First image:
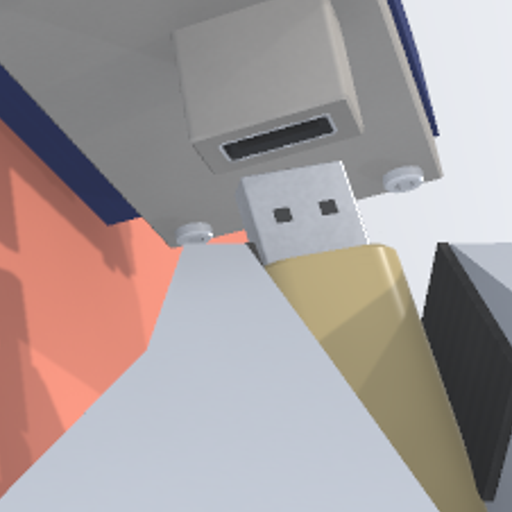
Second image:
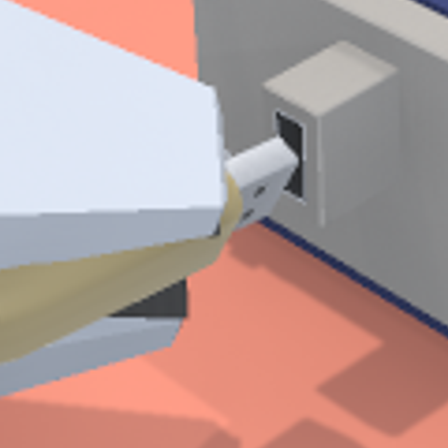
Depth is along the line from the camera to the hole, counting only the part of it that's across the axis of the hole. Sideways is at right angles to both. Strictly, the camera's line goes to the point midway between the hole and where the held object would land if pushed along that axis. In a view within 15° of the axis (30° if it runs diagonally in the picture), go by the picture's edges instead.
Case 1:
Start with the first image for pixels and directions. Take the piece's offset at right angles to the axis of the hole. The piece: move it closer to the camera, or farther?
Closer
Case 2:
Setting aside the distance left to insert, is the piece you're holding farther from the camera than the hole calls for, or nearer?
Farther
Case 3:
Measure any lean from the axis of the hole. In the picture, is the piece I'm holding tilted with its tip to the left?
Yes
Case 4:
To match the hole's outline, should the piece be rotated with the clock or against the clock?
against
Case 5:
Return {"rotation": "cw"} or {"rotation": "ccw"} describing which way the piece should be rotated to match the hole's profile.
{"rotation": "ccw"}
